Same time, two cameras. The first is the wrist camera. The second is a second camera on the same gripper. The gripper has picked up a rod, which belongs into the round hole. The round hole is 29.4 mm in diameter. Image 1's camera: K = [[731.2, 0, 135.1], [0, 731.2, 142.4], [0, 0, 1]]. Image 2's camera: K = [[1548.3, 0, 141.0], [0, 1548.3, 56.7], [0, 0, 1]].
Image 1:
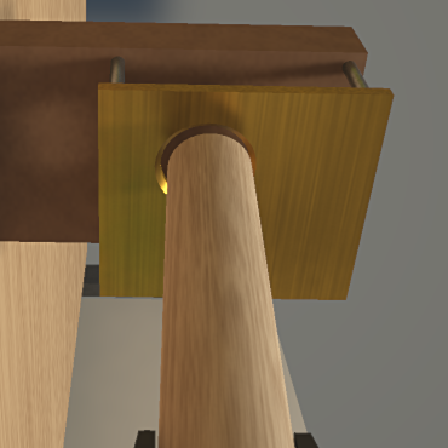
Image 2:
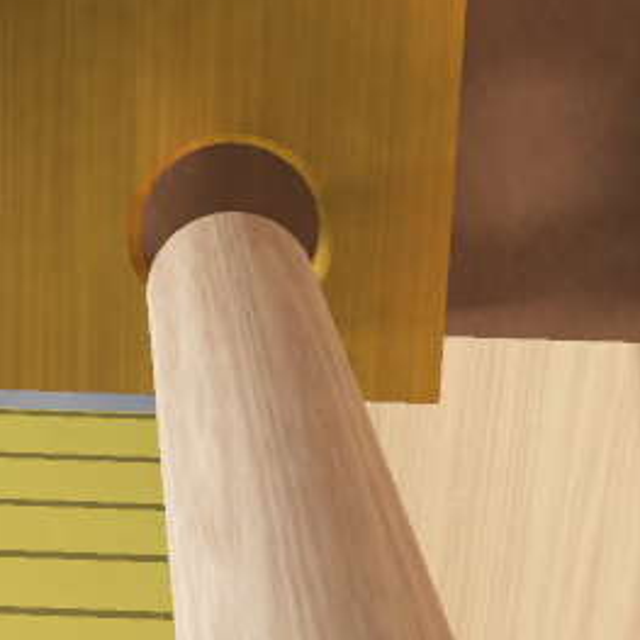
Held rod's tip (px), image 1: [209, 169]
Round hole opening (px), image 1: [205, 166]
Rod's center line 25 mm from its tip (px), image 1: [212, 217]
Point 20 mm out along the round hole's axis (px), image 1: [210, 203]
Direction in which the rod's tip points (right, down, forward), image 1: [0.06, -0.50, 0.86]
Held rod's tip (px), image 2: [231, 292]
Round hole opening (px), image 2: [230, 234]
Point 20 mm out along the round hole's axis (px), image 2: [234, 275]
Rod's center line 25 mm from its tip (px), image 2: [246, 358]
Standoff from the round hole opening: 10.6 mm
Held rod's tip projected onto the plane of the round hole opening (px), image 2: [229, 269]
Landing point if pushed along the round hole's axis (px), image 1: [206, 151]
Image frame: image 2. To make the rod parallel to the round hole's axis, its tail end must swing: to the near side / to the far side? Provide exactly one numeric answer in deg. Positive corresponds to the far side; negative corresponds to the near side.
-2
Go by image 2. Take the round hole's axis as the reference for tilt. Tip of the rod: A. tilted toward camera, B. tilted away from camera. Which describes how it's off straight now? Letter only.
A
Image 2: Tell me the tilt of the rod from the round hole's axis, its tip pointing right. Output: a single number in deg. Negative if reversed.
-3
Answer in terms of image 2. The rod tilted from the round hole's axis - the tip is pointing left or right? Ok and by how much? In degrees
Left, 3 degrees
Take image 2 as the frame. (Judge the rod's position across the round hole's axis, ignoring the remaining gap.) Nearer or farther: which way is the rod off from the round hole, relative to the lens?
Farther
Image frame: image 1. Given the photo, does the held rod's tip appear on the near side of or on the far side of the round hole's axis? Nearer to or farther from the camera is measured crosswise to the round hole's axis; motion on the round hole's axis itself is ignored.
Near side
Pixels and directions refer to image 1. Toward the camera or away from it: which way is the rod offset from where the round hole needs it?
Toward
